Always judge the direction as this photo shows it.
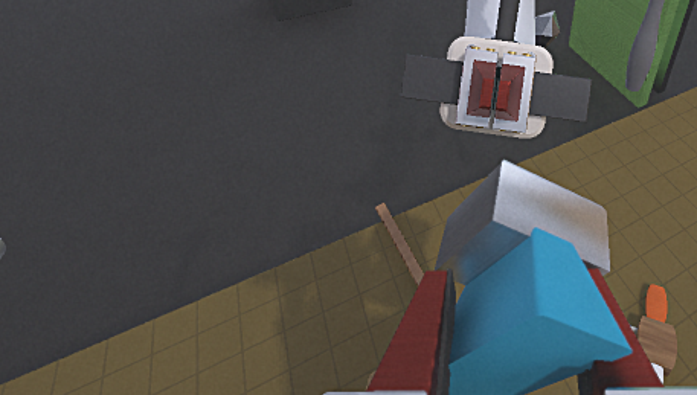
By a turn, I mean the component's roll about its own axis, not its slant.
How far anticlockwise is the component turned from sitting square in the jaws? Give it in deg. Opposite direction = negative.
-30

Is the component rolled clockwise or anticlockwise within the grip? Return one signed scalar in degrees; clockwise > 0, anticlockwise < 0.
30
